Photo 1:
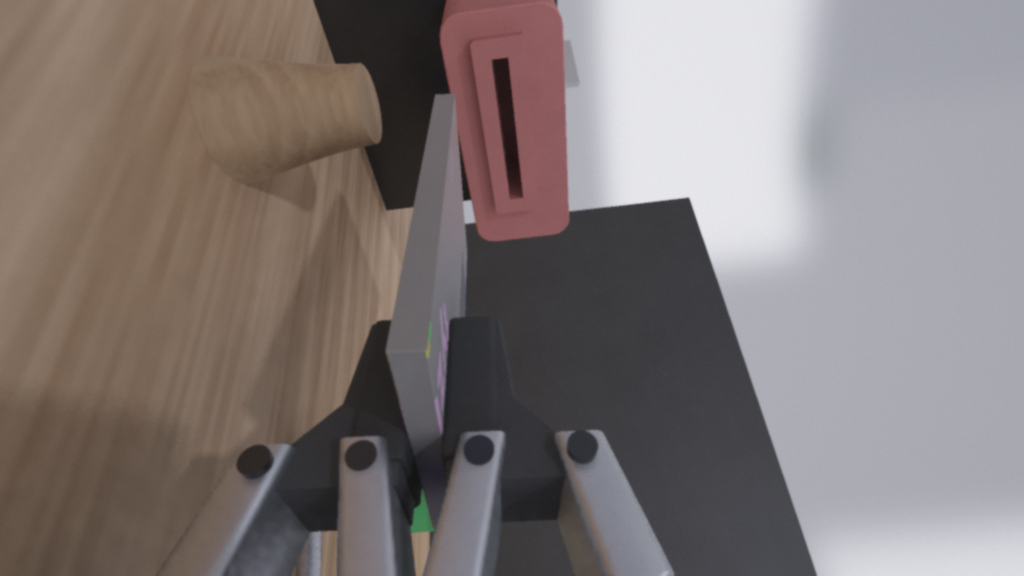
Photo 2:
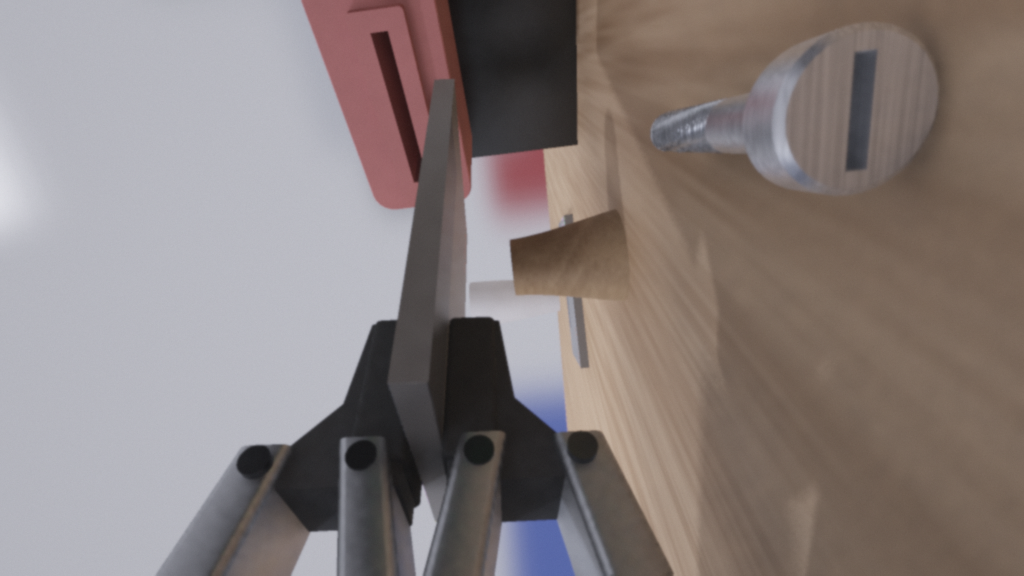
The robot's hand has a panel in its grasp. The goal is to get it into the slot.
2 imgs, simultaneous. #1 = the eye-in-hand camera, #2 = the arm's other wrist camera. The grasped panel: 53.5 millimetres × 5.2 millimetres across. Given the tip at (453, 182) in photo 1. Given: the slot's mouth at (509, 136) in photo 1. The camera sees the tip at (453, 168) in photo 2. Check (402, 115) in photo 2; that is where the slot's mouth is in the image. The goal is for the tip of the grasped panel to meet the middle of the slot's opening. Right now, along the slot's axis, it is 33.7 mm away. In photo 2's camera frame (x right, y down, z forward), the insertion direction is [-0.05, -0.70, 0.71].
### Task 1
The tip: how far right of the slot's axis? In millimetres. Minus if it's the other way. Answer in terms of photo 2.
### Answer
19
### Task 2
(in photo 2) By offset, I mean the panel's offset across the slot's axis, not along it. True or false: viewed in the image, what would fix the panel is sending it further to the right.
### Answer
False
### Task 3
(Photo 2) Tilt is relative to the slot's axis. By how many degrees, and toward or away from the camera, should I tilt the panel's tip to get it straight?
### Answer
2.0 degrees, away from the camera.
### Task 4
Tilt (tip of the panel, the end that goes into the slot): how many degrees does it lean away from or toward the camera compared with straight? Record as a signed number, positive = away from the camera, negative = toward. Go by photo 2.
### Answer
-2.0°
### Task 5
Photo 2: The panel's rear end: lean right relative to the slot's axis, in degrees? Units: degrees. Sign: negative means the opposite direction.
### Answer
0.4
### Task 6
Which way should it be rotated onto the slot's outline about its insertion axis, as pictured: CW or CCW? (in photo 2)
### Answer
CCW
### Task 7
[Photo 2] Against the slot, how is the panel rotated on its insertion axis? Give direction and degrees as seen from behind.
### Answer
Clockwise 6.3°
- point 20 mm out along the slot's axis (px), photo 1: (511, 163)
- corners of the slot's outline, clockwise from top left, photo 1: (491, 59), (508, 57), (523, 197), (509, 199)
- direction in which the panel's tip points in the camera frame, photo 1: [-0.05, -0.66, 0.75]
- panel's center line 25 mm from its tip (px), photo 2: (449, 219)
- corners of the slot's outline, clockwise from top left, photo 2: (370, 33), (387, 30), (428, 181), (413, 182)
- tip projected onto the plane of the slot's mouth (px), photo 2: (456, 118)
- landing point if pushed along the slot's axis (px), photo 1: (456, 133)
